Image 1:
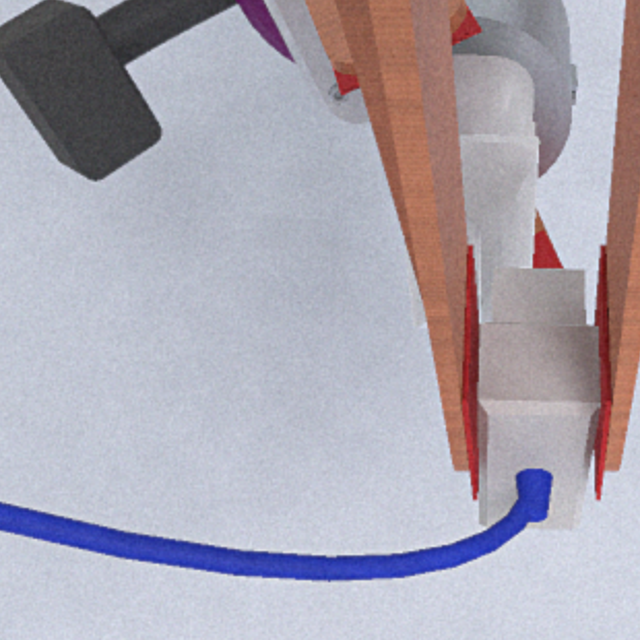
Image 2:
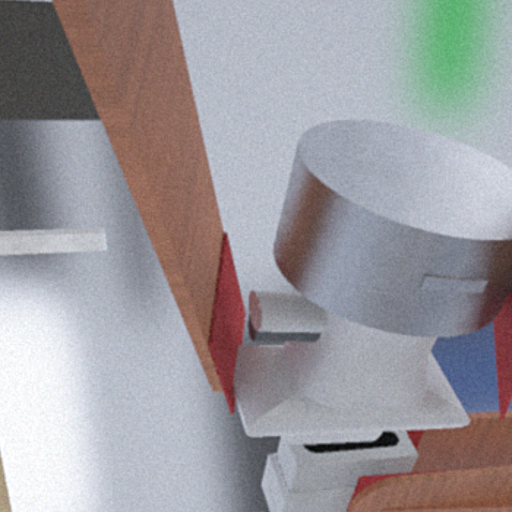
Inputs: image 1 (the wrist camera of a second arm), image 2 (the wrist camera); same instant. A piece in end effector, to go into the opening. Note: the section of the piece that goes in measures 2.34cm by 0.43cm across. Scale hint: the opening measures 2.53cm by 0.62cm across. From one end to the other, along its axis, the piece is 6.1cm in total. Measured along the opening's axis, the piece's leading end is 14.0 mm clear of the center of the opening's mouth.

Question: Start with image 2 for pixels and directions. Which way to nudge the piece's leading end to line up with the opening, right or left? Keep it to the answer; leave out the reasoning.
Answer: Right
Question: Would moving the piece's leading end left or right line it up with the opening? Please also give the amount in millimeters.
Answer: Right, 5.0 mm
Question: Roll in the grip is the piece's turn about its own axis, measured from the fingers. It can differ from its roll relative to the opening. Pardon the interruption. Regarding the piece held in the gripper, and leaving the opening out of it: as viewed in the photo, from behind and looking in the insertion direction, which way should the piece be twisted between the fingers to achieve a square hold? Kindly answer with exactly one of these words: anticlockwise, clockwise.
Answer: clockwise
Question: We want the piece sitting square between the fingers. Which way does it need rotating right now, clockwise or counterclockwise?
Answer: It needs rotating clockwise, by 21°.
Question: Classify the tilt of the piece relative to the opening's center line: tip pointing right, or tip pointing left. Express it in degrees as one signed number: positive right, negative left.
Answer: -2
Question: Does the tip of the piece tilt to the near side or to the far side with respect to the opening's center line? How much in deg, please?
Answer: Near side, 1 degree
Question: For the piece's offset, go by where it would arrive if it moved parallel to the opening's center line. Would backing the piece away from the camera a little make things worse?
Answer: No
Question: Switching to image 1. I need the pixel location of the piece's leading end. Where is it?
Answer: (467, 311)
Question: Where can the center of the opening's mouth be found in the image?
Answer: (534, 336)
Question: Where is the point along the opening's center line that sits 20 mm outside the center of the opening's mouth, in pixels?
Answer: (534, 233)
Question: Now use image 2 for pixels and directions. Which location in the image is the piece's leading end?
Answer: (330, 435)
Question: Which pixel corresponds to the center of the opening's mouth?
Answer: (351, 440)
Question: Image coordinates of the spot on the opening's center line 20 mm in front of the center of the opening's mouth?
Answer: (372, 379)
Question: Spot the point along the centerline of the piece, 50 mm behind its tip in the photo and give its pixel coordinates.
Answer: (405, 235)
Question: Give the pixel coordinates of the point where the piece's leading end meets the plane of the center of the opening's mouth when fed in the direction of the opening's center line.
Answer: (317, 478)
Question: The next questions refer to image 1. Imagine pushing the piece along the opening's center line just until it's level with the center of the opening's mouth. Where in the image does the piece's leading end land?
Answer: (464, 382)
